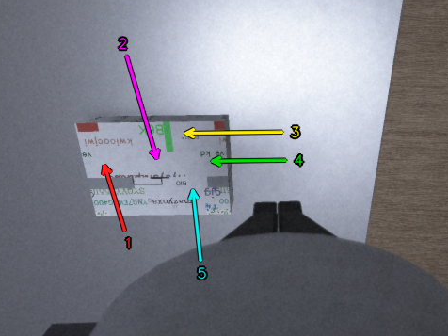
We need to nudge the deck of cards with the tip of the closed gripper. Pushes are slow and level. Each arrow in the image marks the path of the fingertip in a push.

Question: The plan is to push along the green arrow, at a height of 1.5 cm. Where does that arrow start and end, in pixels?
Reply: From (285, 160) to (212, 161)

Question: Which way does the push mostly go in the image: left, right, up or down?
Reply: left

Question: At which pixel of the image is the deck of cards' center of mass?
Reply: (161, 165)

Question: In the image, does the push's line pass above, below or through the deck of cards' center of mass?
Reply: Through it

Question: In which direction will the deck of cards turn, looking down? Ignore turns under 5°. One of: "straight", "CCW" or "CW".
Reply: straight
